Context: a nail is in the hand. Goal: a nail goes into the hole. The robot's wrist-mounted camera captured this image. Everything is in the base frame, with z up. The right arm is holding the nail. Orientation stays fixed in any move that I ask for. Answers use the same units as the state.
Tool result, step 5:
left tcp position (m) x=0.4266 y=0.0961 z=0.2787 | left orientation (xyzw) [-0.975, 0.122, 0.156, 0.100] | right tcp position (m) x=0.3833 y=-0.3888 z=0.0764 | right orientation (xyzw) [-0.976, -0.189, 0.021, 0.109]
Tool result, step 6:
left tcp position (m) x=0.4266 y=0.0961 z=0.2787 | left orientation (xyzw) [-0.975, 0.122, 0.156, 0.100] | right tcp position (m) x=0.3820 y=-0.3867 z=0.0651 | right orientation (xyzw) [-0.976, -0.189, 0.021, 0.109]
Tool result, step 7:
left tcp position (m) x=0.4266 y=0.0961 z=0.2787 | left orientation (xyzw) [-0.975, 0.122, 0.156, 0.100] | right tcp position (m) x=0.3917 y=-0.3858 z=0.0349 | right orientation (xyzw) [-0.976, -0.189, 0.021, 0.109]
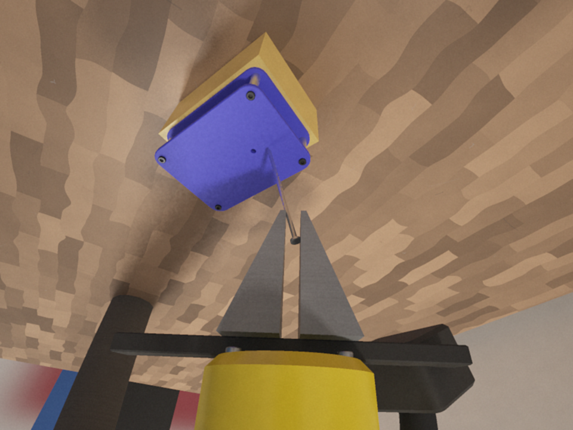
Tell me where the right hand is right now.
x=0.3917 y=-0.3858 z=0.0349

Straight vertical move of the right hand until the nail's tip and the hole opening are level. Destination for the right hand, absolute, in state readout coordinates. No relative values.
x=0.3917 y=-0.3858 z=0.0338
